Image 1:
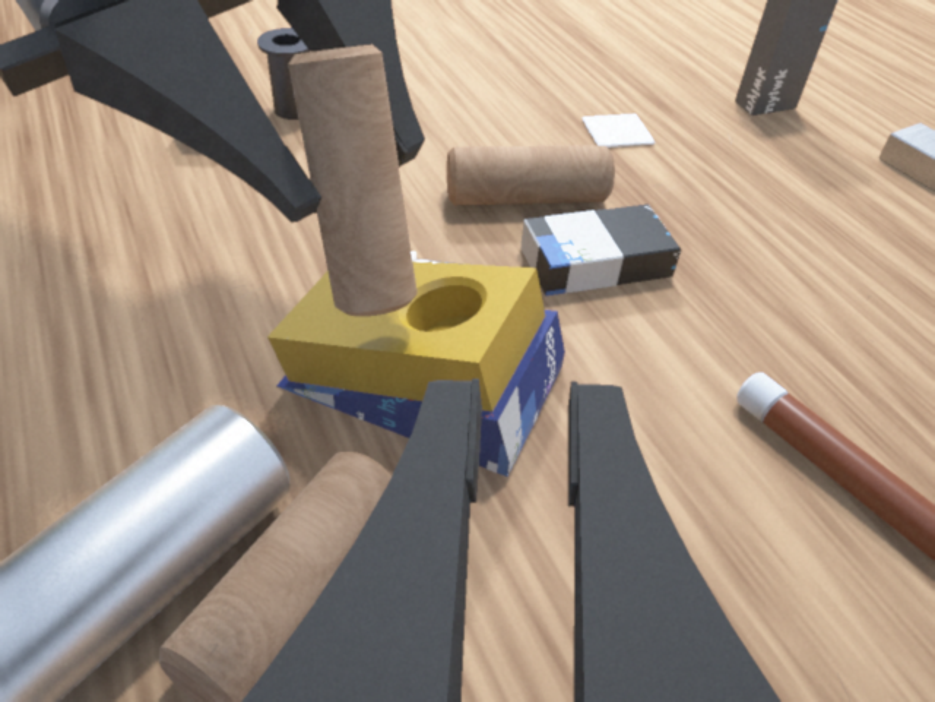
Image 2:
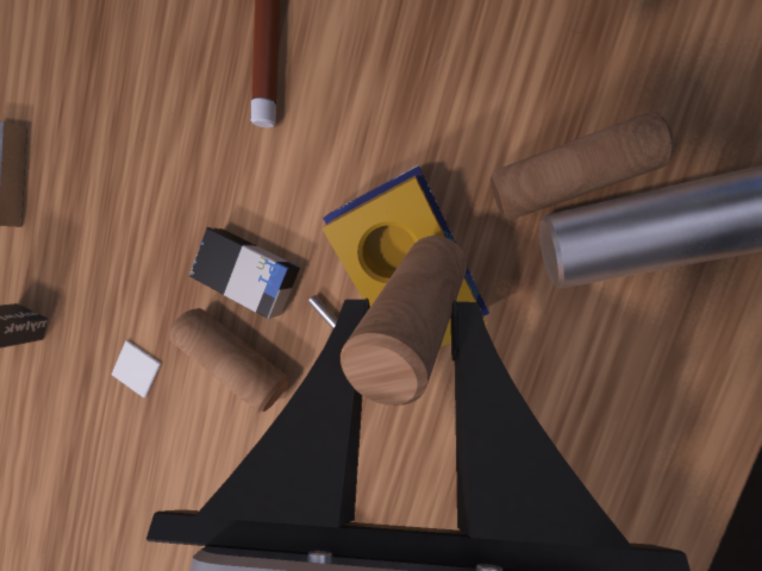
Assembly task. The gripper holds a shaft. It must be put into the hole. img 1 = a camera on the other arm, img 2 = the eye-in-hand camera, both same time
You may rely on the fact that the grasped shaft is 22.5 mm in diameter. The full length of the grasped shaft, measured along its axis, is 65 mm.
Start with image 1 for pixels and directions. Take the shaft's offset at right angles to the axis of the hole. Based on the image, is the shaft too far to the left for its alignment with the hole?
Yes

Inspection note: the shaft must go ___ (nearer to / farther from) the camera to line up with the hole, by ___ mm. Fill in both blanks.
Farther from, 8.1 mm

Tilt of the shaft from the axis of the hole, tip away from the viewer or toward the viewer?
Toward

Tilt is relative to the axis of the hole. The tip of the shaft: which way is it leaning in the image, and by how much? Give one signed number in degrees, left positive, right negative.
9°

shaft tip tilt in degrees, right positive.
-9
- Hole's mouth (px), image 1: x=442, y=302
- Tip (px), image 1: x=377, y=304
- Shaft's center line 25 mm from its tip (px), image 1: x=361, y=213
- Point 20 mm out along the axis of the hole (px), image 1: x=424, y=244
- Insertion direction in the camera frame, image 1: [0.22, 0.76, 0.61]
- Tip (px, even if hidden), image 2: x=437, y=261
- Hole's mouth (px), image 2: x=389, y=253
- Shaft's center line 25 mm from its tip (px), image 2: x=421, y=294
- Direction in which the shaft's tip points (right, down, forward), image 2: [0.33, -0.48, 0.81]
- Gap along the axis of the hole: 11.4 mm
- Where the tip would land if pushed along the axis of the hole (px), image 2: x=436, y=253
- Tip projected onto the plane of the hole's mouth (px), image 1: x=388, y=337
